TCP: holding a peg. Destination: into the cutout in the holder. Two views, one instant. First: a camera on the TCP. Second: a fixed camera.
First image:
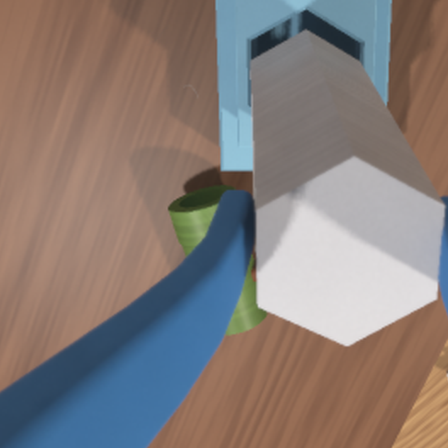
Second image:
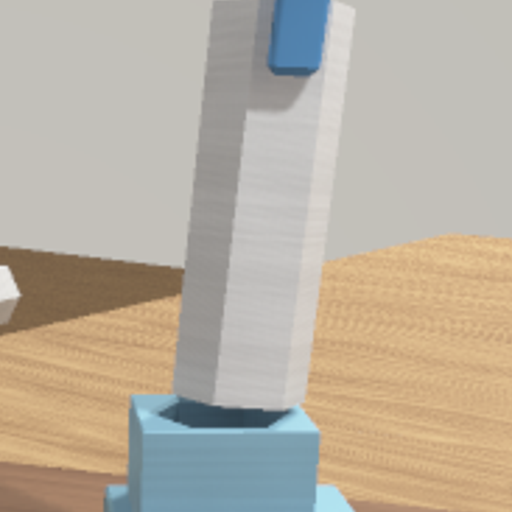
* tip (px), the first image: (305, 91)
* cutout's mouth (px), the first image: (305, 73)
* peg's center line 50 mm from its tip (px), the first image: (323, 159)
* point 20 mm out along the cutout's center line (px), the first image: (305, 88)
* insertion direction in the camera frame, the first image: [-0.07, -0.33, 0.94]
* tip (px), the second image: (237, 398)
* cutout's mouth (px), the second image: (220, 411)
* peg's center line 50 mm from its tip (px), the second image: (262, 190)
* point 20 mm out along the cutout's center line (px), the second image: (223, 331)
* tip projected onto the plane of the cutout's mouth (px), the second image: (237, 411)
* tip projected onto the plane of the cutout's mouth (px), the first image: (305, 89)
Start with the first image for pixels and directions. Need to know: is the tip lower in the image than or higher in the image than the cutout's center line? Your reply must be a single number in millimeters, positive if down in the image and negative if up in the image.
+4
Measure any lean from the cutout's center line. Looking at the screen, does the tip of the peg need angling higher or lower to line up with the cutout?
Lower
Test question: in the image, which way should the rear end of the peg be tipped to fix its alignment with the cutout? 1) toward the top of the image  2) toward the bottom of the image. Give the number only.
1
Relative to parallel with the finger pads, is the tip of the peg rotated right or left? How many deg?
left, 8°
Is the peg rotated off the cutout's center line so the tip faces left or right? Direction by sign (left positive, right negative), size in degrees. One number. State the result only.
+5
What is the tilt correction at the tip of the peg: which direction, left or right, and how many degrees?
Right, 5°
